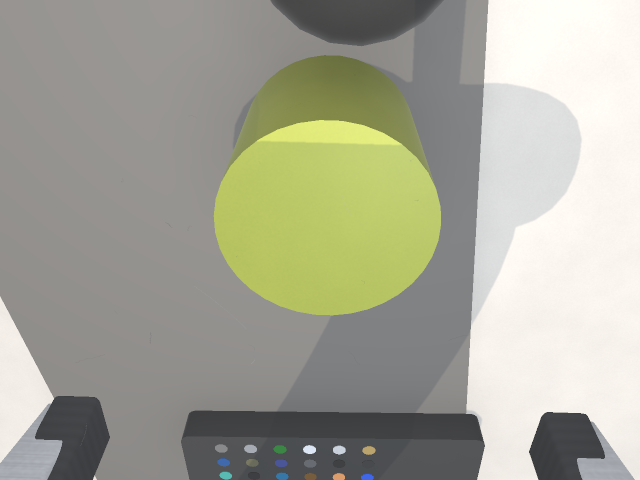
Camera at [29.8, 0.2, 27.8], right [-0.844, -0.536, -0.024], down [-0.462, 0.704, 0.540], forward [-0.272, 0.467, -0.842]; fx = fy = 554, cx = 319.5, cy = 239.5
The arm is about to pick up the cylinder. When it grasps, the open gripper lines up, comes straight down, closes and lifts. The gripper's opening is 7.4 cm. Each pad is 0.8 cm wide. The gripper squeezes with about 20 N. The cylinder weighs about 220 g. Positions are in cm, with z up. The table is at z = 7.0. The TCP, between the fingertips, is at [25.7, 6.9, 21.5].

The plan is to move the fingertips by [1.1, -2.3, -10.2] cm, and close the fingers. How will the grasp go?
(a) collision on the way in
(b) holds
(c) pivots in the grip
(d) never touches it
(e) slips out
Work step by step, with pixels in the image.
Open fingertips: [215, 89] and [459, 96]
Their height above the table: 4.3 cm
Way in: clear.
The fingers overlap it by 2.4 cm from their tips.
They meet a corner or a slope.
That's too steep for friction to hold.
Answer: e
